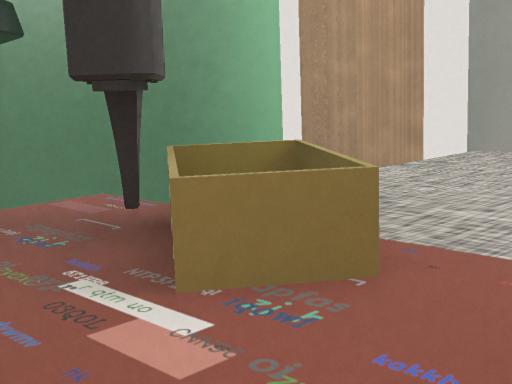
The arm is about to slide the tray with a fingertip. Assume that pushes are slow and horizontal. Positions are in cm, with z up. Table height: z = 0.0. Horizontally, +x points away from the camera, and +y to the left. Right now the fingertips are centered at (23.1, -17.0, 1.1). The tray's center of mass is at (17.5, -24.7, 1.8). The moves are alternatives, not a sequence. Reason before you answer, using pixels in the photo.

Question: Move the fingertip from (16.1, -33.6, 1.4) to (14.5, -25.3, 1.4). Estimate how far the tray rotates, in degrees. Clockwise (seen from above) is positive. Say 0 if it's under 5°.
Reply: Center of mass: (252, 210)
Path: (420, 216) to (263, 228)
Looking along the push, its line passes 3.0 cm left of the center of mass.
Pushing on the left turns it clockwise.
Answer: 23

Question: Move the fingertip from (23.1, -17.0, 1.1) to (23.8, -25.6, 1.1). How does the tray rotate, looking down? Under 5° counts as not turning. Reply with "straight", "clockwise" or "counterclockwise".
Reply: Center of mass: (252, 210)
Path: (132, 208) to (266, 201)
Looking along the push, its line passes 6.2 cm left of the center of mass.
Pushing on the left turns it clockwise.
Answer: clockwise

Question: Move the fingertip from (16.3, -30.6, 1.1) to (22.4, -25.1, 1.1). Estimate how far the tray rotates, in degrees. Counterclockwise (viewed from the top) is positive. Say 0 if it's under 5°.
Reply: Center of mass: (252, 210)
Path: (363, 223) to (259, 206)
Looking along the push, its line passes 3.6 cm right of the center of mass.
Pushing on the right turns it counterclockwise.
Answer: 20
